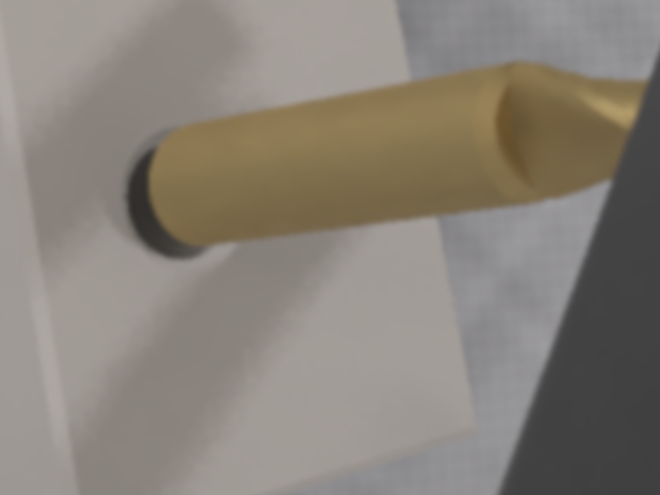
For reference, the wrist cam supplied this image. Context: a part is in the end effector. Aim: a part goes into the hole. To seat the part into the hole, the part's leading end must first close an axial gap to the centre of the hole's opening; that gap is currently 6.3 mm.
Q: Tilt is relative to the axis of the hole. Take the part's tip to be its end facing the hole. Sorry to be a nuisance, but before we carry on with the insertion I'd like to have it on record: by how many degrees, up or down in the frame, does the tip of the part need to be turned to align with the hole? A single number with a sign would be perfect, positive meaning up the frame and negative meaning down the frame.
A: -4°

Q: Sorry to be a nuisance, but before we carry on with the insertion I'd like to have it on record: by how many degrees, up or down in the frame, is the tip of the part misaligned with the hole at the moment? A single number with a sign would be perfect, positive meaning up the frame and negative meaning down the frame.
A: +4°

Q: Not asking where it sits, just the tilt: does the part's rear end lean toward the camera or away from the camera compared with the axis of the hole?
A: Away

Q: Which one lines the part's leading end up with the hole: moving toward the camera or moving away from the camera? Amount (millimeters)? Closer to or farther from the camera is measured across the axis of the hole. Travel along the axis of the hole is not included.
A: 3.3 mm away

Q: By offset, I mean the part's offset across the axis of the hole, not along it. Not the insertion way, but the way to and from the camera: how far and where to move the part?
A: 3.3 mm farther from the camera
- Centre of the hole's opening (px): x=187, y=198
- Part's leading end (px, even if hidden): x=194, y=185
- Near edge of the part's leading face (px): x=153, y=196
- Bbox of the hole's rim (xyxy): [133, 138, 238, 258]
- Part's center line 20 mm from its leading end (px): x=357, y=159
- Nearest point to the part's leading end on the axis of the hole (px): x=229, y=186
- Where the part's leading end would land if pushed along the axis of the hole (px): x=152, y=197
